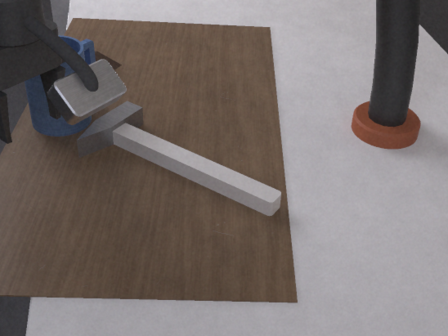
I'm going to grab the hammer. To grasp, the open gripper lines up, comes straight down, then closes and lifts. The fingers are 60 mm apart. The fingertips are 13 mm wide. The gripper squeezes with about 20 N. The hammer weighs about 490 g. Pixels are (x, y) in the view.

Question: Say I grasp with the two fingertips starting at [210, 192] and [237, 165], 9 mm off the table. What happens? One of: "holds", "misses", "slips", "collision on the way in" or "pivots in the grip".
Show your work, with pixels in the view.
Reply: Way in: clear.
The fingers overlap it by 11 mm from their tips.
Width at the pads: 23 mm
Once gripped, the pads press on it head-on.
Weight: about 490 g
Center of mass: [123, 131], 153 mm horizontally from the middle of where it's gripped
That's more twist than the pads can resist.
Answer: pivots in the grip
